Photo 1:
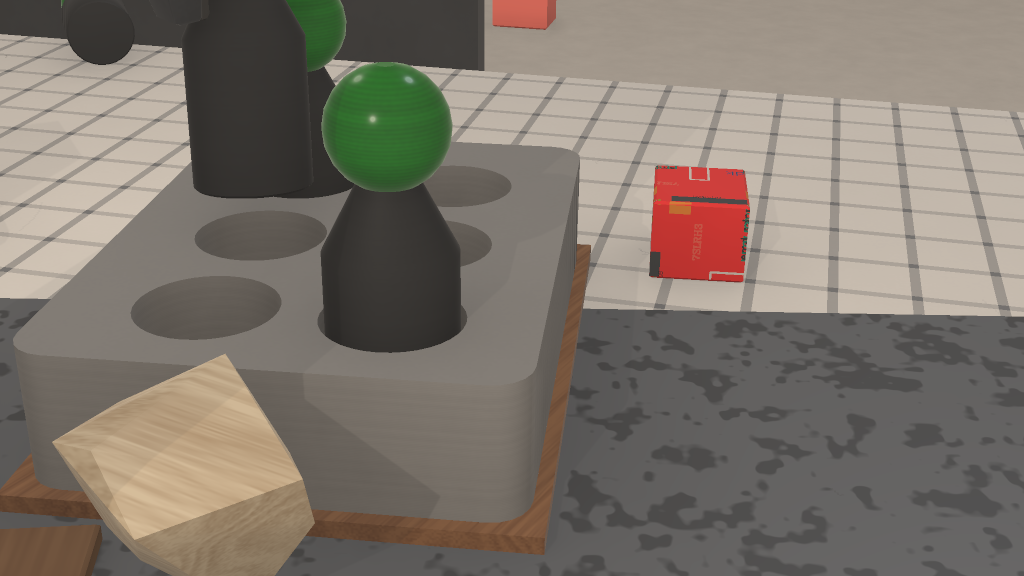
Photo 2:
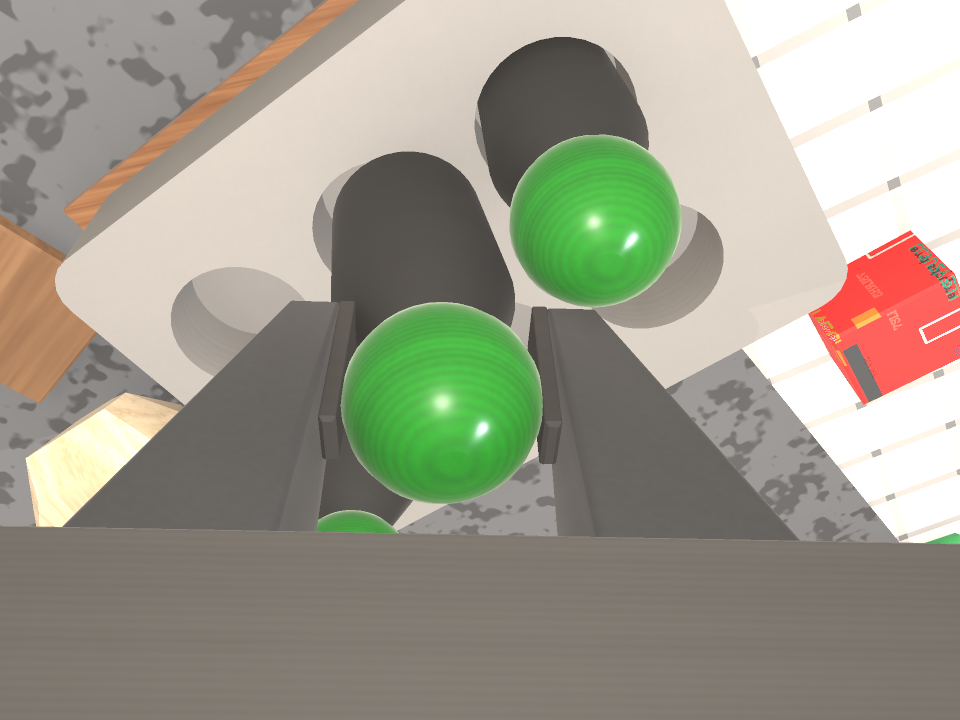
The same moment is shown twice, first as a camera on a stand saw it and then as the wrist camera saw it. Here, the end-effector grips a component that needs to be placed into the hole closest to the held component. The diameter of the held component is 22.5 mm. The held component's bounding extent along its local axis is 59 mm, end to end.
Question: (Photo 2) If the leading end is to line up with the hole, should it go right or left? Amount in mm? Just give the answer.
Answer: Left, 3 mm

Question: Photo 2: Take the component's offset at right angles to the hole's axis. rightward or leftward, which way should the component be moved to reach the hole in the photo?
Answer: leftward

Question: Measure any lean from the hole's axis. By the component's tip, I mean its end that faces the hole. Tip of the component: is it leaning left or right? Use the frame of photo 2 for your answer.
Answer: Left.

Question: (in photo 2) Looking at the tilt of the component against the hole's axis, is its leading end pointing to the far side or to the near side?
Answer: Far side

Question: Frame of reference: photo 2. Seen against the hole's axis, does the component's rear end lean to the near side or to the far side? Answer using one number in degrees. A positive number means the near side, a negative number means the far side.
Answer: 6

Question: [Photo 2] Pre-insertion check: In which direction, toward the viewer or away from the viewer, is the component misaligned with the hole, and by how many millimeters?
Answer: Toward the viewer, 6 mm

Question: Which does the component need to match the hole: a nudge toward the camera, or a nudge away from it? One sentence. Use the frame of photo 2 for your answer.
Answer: It needs a nudge away from the camera.
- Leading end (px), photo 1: (254, 185)
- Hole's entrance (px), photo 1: (261, 234)
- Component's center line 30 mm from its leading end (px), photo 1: (243, 26)
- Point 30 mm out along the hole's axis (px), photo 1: (250, 80)
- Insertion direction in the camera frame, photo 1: [-0.01, 0.91, 0.42]
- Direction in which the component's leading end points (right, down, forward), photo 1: [0.01, 0.95, 0.30]
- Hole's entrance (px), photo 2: (389, 232)
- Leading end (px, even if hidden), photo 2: (408, 224)
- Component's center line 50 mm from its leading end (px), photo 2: (443, 408)
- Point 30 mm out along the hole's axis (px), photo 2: (383, 338)
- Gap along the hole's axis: 8 mm
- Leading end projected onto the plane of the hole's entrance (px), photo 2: (408, 201)
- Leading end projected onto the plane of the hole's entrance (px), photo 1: (256, 222)

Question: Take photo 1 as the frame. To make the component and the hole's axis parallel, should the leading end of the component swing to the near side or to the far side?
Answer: Far side

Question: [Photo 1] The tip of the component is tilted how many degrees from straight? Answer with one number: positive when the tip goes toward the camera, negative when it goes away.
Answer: +7°
